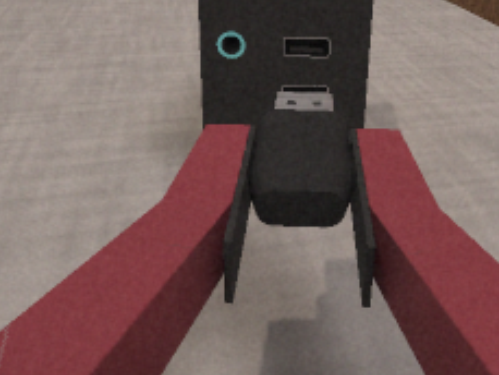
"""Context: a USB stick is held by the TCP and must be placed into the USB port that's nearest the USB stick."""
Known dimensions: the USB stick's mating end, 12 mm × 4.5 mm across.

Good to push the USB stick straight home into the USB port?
Yes. It's lined up and straight, so guide it straight in.
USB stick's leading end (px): (304, 101)
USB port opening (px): (306, 47)
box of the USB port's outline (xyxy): [284, 38, 329, 56]
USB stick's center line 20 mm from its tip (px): (302, 147)
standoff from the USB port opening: 36.2 mm
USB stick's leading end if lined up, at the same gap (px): (305, 100)
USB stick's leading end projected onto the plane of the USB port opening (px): (306, 48)
